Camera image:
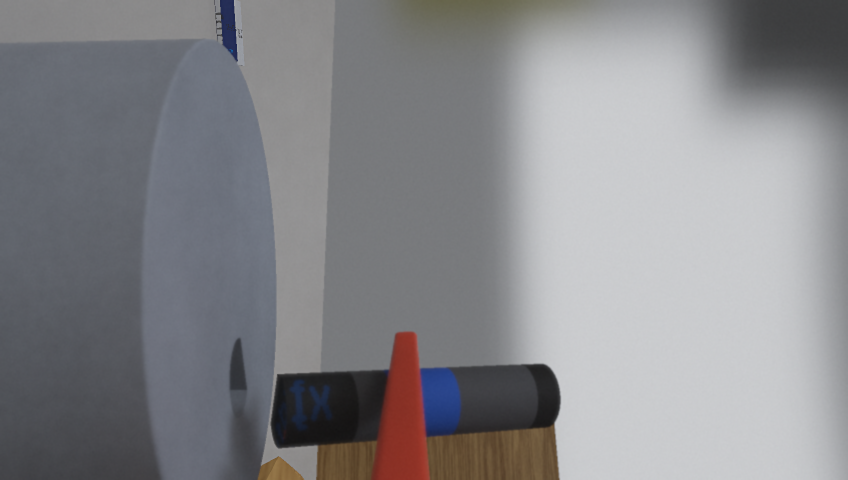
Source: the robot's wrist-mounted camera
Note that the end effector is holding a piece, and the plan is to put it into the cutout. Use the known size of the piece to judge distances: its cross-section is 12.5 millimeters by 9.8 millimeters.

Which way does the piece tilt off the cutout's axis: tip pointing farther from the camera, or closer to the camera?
Closer
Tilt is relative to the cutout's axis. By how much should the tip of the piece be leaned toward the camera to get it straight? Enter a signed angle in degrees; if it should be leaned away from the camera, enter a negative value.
-24°
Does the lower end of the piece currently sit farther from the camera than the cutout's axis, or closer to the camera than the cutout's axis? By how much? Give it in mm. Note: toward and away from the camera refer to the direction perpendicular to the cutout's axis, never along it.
Closer, 4.0 mm
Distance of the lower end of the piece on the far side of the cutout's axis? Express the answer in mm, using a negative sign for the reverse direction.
-4.0
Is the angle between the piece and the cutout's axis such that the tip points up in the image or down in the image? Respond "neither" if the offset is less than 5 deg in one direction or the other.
neither
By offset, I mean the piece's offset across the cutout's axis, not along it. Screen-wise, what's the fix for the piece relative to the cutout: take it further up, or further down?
Take it further up on the screen.
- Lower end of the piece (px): (277, 410)
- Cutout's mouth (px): (239, 377)
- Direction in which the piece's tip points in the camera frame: [-0.92, -0.03, -0.40]
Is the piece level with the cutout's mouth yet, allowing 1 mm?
No
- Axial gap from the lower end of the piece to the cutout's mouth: 7.8 mm
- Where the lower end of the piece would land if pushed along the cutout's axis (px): (232, 411)
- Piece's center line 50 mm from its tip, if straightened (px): (568, 405)
